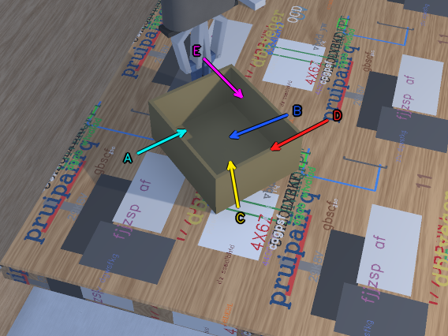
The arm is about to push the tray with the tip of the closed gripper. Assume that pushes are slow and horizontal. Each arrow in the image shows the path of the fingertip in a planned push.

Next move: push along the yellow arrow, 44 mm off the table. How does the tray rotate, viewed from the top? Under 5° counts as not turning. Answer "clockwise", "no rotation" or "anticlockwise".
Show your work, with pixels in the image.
The push goes from (238, 206) to (230, 162).
In the image, it goes mostly up.
The center of mass is at (224, 140). Projected to the push's height, it's at (224, 126).
The push's line passes through the center of mass.
Pushing up, through the center of mass, slides it with almost no turn.
Answer: no rotation
